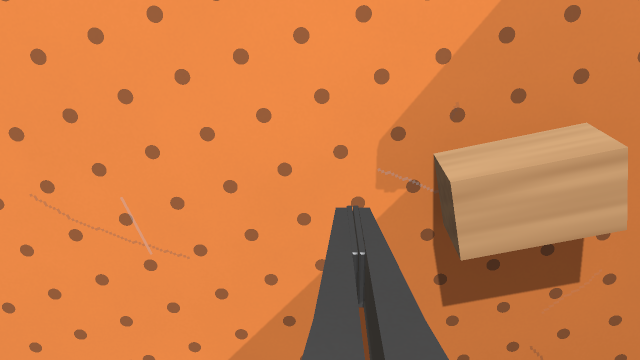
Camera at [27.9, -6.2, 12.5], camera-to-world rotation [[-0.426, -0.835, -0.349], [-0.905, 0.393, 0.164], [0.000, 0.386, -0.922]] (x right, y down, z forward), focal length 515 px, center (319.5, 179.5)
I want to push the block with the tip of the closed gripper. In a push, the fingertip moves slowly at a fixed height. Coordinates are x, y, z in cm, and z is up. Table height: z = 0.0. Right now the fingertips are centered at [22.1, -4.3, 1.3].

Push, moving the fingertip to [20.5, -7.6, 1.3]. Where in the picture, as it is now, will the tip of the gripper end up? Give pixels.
[499, 231]

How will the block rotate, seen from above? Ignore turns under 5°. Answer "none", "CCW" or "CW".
CCW

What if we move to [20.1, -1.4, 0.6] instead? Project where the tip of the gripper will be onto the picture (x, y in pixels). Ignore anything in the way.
[283, 317]

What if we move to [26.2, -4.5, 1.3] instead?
[283, 78]
